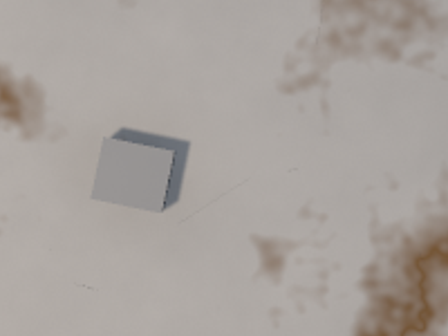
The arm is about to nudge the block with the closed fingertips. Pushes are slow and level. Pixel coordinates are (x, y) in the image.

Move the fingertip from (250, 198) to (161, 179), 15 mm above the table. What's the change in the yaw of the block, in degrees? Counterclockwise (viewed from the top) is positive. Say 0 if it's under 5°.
0

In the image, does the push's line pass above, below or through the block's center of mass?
Through it

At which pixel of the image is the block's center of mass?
(134, 174)

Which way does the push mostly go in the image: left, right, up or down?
left
